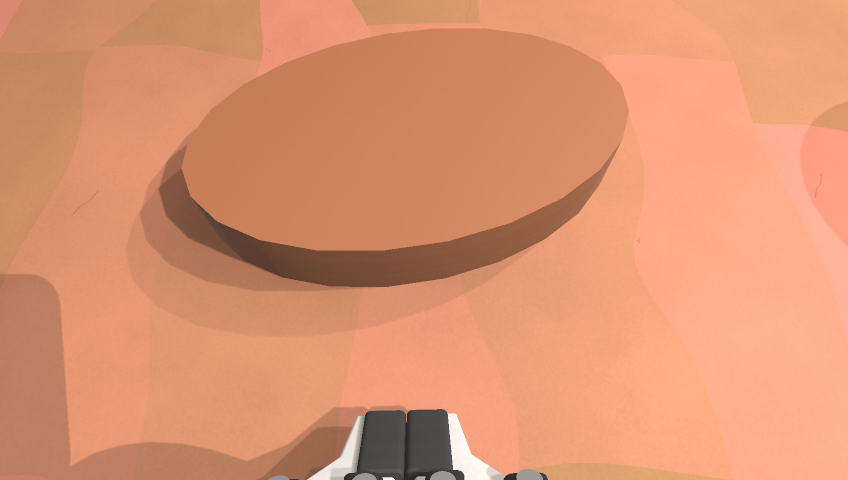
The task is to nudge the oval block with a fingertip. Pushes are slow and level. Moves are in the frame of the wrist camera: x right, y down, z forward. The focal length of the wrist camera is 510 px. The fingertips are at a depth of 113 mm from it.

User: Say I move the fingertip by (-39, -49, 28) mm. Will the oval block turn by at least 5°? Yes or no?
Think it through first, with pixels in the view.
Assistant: The push goes from (407, 435) to (270, 217).
In the view, it goes mostly up.
The center of mass is at (413, 149).
The push's line passes left of the center of mass.
Pushing up, left of the center of mass, turns it clockwise.
Answer: Yes

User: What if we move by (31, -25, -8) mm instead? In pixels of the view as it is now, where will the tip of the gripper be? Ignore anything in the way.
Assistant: (553, 327)

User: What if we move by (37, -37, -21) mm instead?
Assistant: (606, 274)
